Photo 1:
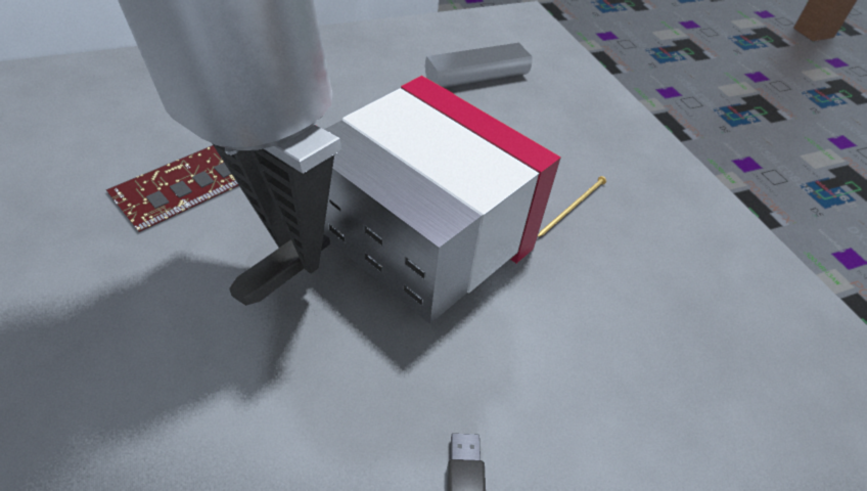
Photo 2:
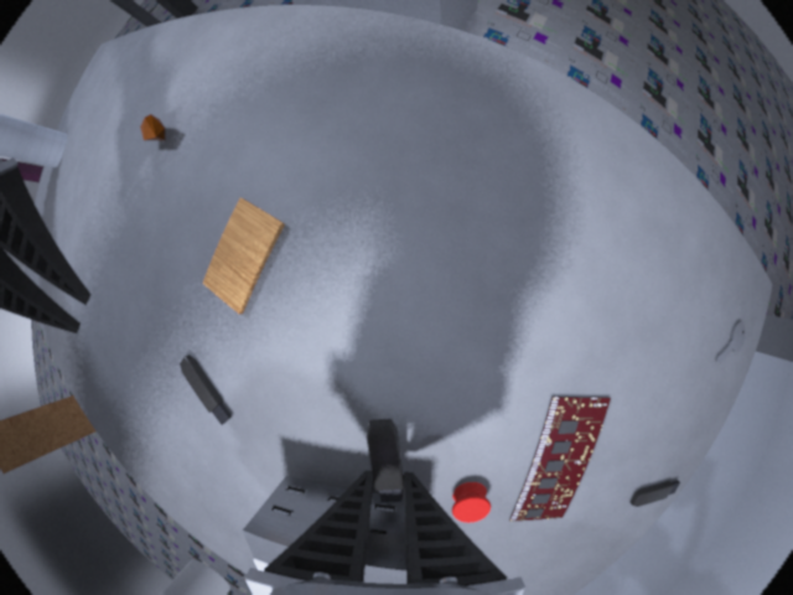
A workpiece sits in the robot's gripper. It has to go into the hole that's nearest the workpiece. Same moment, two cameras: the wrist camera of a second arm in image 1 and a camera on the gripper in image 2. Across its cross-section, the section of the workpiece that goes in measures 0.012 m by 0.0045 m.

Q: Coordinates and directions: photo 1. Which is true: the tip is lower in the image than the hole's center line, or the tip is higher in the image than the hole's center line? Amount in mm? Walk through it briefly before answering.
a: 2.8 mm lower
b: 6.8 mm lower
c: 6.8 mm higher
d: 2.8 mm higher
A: Tip at (321, 236), hole at (337, 233)
Gap along the axis ≈ 6.9 mm
Pushed straight in, it lands at (332, 229)
Its miss has a component of 5.4 px up in the image
Scale that way ≈ 1.95 px/mm
Offset = 5.4 / 1.95 = 2.8 mm
Final answer: d
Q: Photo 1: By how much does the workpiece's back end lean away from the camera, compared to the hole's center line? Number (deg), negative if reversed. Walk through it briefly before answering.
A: If it were straight, the workpiece would be seen about 67° from end-on
It's seen about 60° from end-on
Its back end leans 67 - 60 = 7° closer to the camera, so its tip points farther from the camera
Final answer: -7
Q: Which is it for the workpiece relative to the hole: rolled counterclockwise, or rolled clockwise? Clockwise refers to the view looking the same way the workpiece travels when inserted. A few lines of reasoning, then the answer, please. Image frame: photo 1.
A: Across its tip, its midline runs from (313, 232) to (330, 240)
Matched to the hole, that would run from (313, 230) to (330, 242)
So it's rolled about 8° counterclockwise
Final answer: counterclockwise
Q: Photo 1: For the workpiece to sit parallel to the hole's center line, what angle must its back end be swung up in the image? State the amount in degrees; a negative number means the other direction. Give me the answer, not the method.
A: 3
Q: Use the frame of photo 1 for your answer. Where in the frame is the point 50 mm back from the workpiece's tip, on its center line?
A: (244, 291)
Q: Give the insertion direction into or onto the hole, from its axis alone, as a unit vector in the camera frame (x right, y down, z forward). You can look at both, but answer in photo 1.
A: [0.68, -0.51, 0.53]
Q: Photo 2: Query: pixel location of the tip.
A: (391, 499)
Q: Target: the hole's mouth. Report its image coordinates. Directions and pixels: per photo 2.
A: (385, 507)
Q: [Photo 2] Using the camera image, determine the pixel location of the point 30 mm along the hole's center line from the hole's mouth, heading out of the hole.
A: (385, 468)
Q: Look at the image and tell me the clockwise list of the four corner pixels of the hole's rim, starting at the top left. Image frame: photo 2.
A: (375, 503), (396, 505), (395, 511), (373, 508)
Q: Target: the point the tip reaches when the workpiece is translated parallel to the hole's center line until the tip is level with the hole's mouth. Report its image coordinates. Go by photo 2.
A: (391, 507)
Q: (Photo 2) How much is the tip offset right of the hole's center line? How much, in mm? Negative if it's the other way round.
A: 3.8
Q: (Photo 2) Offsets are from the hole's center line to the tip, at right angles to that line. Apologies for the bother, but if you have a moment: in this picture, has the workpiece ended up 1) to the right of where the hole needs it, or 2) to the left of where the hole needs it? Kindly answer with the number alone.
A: 1
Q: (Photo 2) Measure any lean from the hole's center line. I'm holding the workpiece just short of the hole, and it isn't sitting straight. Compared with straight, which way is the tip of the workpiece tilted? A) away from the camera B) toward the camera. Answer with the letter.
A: A
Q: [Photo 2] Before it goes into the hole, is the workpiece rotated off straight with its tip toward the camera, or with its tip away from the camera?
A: It's rotated with its tip away from the camera.
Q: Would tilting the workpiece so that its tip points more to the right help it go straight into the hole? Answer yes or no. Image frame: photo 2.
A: no
